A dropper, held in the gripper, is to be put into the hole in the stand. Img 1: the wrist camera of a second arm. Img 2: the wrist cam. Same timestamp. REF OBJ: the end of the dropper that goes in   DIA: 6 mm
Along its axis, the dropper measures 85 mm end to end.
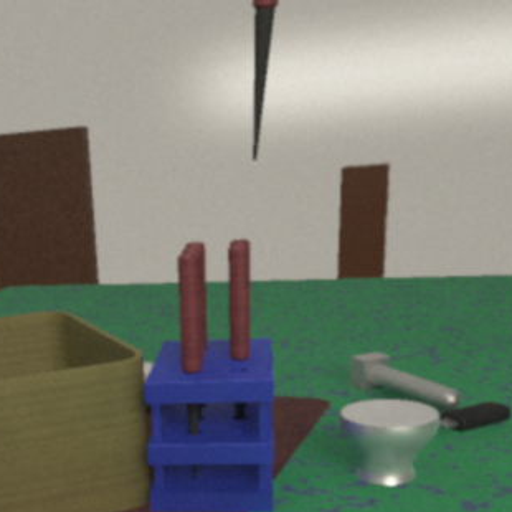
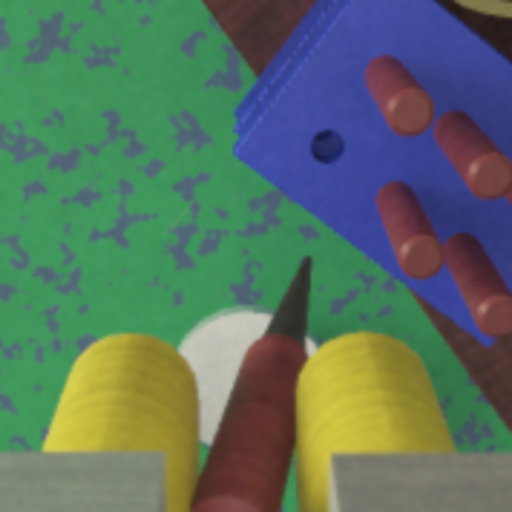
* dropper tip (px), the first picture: x=254, y=160
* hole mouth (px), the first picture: x=238, y=370
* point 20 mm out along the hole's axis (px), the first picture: x=238, y=315
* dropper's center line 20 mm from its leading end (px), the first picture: x=259, y=92
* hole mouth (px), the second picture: x=327, y=146
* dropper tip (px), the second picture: x=308, y=259
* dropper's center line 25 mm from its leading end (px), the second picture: x=292, y=313
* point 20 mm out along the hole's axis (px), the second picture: x=334, y=168
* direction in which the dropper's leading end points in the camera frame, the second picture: [0.18, -0.38, 0.91]
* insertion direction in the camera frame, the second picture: [0.05, -0.38, 0.92]
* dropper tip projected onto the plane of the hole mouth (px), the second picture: x=291, y=157
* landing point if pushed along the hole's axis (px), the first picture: x=255, y=372

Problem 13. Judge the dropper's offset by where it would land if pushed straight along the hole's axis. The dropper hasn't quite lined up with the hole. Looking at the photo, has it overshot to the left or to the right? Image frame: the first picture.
It has overshot to the right.

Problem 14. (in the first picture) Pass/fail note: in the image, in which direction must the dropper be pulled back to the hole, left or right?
Left

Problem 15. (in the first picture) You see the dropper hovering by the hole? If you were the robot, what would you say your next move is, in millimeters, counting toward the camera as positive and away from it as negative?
-4.3 mm

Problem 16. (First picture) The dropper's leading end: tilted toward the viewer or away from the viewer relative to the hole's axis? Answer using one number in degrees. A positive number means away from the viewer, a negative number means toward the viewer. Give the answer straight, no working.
6

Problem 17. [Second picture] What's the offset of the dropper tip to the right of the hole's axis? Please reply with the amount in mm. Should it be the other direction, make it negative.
-6.9

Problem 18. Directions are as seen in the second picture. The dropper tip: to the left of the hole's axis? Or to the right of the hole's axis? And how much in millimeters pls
6.9 mm left
